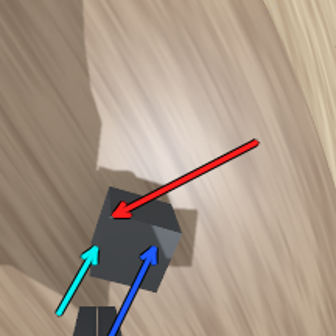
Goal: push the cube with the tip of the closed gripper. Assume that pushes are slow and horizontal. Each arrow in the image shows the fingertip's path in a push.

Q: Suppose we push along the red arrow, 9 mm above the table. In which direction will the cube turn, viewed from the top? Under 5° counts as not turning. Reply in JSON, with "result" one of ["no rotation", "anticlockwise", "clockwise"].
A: {"result": "anticlockwise"}
